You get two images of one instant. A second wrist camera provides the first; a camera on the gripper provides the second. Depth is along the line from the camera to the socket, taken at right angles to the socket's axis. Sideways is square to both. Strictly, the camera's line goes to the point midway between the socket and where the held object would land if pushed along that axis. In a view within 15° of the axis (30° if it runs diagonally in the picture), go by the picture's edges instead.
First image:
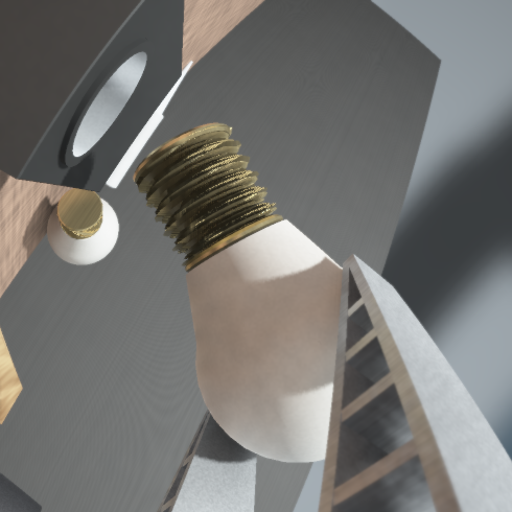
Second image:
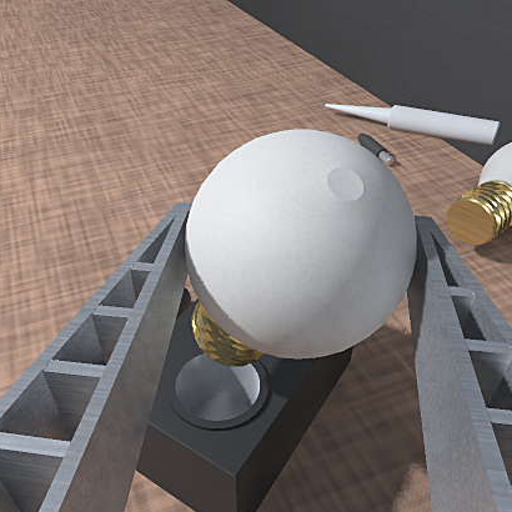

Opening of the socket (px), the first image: [110, 104]
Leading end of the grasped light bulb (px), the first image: [180, 151]
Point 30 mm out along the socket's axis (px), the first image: [227, 178]
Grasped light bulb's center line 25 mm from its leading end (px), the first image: [234, 243]
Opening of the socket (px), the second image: [217, 383]
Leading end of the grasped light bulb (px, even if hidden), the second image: [232, 326]
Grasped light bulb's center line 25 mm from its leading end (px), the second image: [255, 297]
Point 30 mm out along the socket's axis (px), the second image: [213, 317]
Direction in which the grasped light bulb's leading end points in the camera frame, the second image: [-0.21, 0.40, 0.89]
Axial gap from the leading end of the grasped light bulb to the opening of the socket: 17.8 mm
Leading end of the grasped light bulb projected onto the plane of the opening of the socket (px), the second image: [233, 364]
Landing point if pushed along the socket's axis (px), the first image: [116, 112]
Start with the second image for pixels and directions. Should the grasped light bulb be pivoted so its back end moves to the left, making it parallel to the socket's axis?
Yes
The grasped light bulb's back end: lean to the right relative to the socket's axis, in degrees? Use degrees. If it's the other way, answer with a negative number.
14
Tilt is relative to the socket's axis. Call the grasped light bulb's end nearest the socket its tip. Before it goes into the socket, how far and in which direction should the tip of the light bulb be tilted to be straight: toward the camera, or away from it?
25° toward the camera
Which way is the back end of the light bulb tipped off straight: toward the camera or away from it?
The back end is tipped toward the camera.
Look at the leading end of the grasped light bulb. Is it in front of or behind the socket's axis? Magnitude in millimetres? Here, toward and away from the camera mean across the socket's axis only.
Behind, 7.6 mm
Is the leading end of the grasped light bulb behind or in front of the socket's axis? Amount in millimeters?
Behind, 7.6 mm
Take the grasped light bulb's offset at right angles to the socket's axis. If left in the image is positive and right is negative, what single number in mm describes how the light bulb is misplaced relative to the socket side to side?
-5.4 mm
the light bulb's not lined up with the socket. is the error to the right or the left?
to the right
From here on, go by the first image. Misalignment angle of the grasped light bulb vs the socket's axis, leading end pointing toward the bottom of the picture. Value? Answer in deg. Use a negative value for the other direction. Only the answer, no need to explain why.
-25
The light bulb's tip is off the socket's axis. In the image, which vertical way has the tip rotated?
Up
